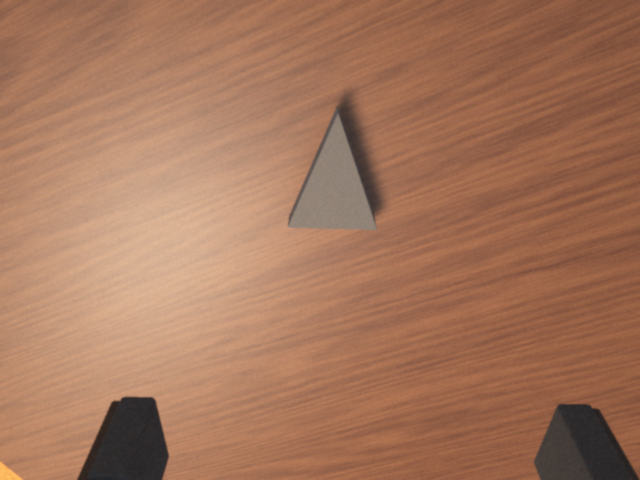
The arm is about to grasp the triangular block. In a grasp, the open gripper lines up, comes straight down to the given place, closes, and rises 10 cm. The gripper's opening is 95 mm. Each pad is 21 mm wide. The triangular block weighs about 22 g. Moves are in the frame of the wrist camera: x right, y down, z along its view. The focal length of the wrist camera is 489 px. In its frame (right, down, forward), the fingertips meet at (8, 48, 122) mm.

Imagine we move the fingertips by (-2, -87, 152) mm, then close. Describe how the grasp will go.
It's held firmly, and lifts cleanly.

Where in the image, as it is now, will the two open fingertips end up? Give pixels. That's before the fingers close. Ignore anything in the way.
(247, 169) and (417, 172)

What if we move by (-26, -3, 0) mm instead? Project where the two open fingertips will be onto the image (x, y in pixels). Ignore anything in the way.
(60, 415) and (441, 421)

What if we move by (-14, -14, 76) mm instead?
(188, 322) and (423, 326)

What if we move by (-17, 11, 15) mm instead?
(118, 446) and (459, 452)
